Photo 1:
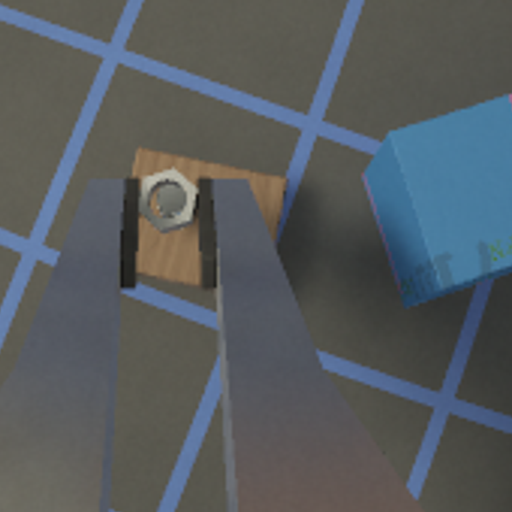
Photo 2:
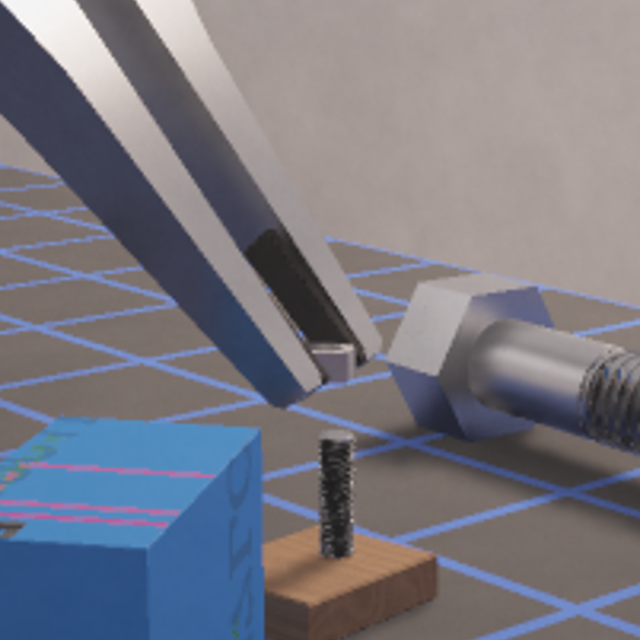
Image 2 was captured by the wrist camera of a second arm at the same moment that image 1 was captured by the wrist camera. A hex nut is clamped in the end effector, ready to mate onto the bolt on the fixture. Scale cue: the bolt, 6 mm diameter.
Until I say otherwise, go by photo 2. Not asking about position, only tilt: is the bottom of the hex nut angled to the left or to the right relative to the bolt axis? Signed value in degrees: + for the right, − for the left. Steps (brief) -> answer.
Bottom at (321, 378)
10 mm back along its center line: (322, 317)
If it were straight, that would be at (320, 317)
The difference has a component of 1.9 px to the right
At about 6.34 px/mm, that's 1.9 / 6.34 = 0.3 mm
Its rear end leans asin(0.3 / 10) = 2° that way, so its bottom points to the left
=> -2

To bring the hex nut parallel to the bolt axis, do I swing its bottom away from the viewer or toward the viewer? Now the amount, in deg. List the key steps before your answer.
If it were straight, the hex nut would be seen about 76° from end-on
It's seen about 79° from end-on
Its rear end leans 79 - 76 = 3° away from the viewer, so its bottom points toward the viewer
=> 3° away

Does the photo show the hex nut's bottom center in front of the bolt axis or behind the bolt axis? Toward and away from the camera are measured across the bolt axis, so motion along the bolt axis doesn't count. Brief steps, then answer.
Bottom at (321, 378), bolt at (336, 434)
Gap along the axis ≈ 8.9 mm
Pushed straight on, it lands at (321, 432)
Its miss has a component of 2.1 px away from the viewer
Scale that way ≈ 1.68 px/mm
Offset = 2.1 / 1.68 = 1.2 mm
=> behind

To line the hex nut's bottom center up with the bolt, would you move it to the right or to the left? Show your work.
Bottom at (321, 378), bolt at (336, 434)
Gap along the axis ≈ 8.9 mm
Pushed straight on, it lands at (321, 432)
Its miss has a component of 14.7 px to the left
Scale that way ≈ 6.25 px/mm
Offset = 14.7 / 6.25 = 2.4 mm
=> right
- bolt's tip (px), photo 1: (172, 198)
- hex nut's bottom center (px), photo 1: (170, 204)
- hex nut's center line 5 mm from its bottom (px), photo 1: (166, 199)
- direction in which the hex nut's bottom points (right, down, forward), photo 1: [0.11, 0.30, 0.95]
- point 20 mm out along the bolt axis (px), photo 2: (335, 312)
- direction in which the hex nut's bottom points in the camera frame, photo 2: [-0.05, 0.97, 0.25]
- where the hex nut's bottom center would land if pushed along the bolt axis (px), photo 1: (172, 212)

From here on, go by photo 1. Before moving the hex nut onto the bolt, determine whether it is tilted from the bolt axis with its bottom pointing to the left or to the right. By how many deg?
3° right
